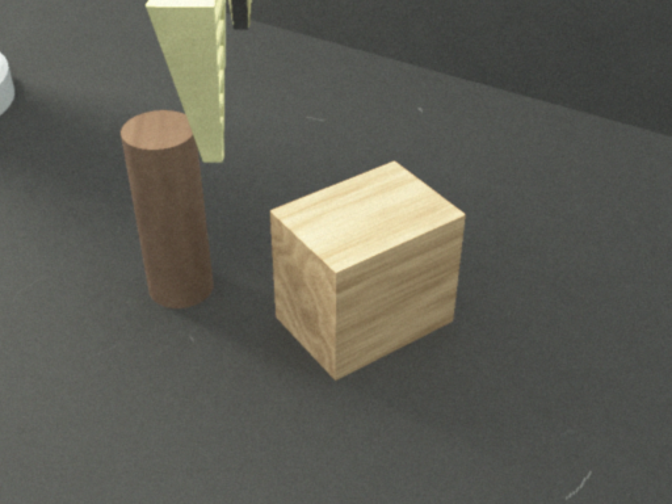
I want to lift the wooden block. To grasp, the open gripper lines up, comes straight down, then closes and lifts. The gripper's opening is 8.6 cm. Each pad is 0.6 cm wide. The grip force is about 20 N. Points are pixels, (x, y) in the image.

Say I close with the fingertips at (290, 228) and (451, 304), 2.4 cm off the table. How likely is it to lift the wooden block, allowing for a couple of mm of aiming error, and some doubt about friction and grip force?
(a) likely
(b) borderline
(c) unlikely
a
